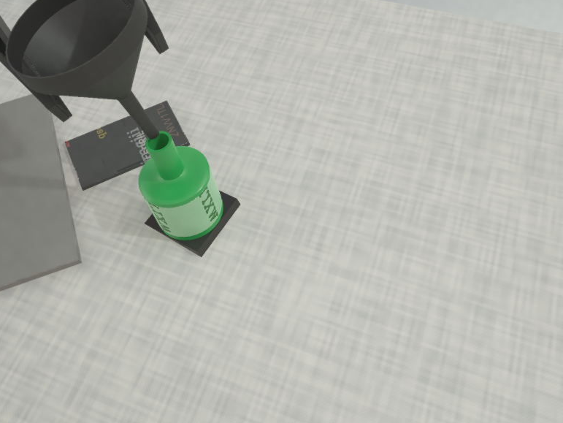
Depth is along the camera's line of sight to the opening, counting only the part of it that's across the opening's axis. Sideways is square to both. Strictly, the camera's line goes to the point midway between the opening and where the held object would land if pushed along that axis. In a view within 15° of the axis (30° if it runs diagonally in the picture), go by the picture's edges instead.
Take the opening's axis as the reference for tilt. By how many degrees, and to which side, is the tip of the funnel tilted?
8.4° to the right
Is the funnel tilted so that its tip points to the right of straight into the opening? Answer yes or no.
yes
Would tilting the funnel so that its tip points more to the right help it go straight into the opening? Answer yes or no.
no
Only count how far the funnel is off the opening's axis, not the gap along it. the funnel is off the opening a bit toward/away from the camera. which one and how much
away, 3.6 mm
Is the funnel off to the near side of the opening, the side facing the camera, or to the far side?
far
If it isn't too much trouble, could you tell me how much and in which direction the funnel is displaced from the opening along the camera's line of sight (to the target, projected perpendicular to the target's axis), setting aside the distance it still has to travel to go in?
3.6 mm away from the camera
